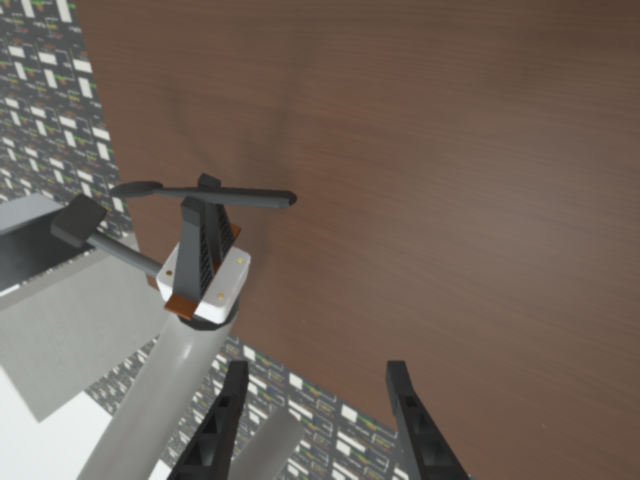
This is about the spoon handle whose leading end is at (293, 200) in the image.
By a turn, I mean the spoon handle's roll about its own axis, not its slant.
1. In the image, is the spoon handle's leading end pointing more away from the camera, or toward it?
toward
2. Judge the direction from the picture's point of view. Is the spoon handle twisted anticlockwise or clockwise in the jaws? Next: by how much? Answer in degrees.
clockwise, 26°
